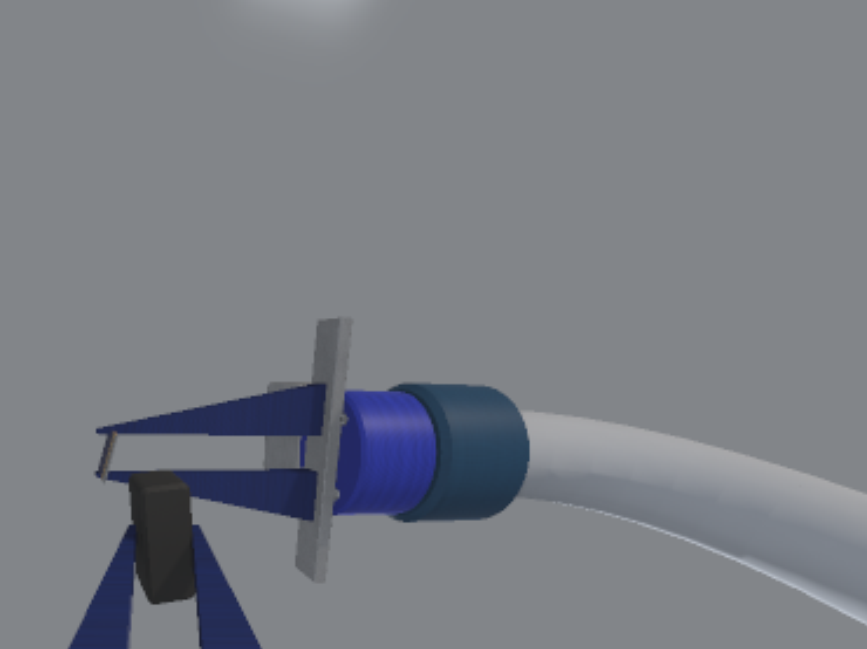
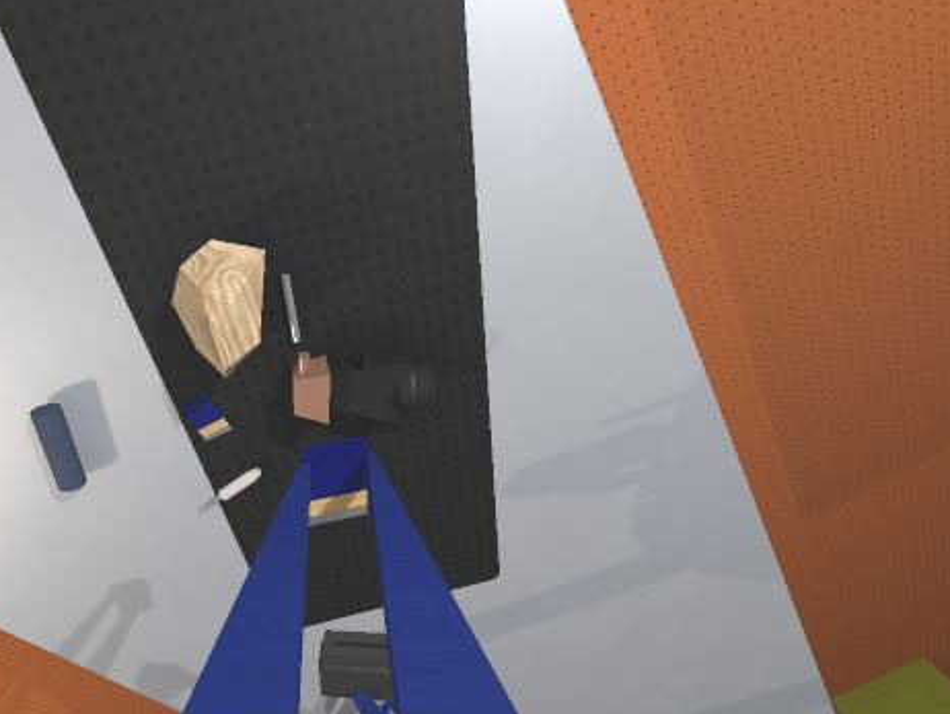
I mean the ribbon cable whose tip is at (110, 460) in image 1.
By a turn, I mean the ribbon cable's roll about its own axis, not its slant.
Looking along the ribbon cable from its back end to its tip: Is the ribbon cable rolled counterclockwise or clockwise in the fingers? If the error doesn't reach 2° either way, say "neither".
Counterclockwise
